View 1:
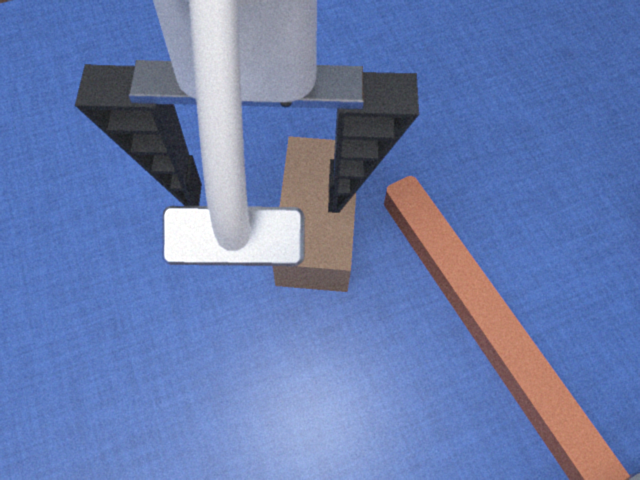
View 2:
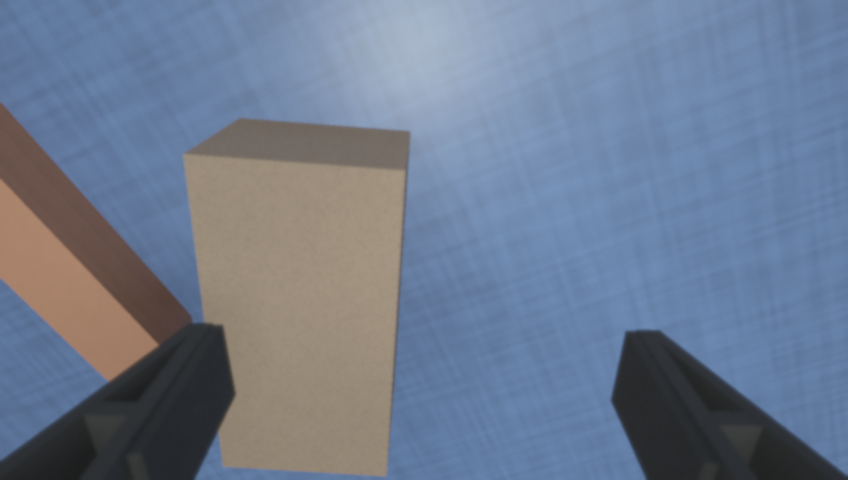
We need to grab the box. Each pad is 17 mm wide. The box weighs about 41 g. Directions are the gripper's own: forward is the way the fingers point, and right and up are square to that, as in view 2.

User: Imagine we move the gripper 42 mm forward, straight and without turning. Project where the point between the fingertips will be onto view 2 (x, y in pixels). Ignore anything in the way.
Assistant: (425, 263)

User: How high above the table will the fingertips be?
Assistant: 23 mm

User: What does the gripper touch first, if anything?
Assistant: The box

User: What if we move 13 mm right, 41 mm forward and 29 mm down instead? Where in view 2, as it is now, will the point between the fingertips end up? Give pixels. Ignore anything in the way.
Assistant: (467, 351)
